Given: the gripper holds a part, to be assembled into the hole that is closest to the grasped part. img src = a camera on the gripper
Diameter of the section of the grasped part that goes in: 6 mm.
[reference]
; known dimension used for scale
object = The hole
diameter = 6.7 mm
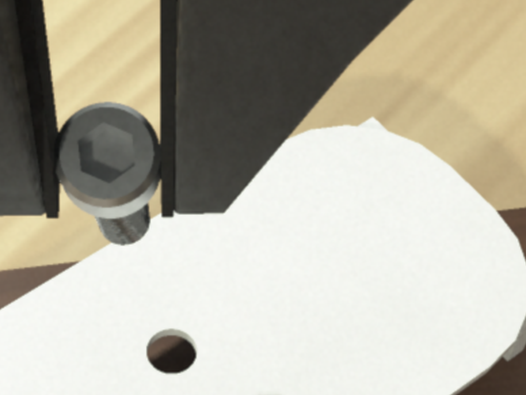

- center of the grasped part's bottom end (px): (124, 220)
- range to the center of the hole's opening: 16.2 cm
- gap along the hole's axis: 28.4 mm
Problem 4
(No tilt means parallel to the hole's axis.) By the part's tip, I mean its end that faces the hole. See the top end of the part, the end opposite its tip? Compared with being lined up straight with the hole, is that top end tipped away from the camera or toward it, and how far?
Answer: Toward the camera, 23 degrees.
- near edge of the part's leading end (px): (125, 245)
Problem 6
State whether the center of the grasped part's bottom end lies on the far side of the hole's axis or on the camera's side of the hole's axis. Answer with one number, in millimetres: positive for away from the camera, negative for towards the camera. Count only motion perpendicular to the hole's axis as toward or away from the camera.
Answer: 1.8
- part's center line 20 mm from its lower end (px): (114, 182)
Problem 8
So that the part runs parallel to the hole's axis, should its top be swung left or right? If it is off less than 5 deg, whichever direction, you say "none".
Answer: none
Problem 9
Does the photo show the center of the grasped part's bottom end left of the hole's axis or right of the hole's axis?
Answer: left
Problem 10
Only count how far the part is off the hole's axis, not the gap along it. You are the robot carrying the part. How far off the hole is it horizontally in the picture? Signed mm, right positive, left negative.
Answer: -5.4 mm
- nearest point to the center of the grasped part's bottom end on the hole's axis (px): (172, 232)
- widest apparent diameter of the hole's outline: 51 px
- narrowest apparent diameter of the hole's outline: 45 px
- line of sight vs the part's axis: 11 deg
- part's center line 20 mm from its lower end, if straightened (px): (118, 106)
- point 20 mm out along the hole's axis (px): (172, 271)
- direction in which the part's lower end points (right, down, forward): [0.02, 0.13, 0.99]
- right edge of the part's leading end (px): (150, 219)
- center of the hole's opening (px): (171, 351)
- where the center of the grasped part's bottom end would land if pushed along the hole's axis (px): (130, 340)
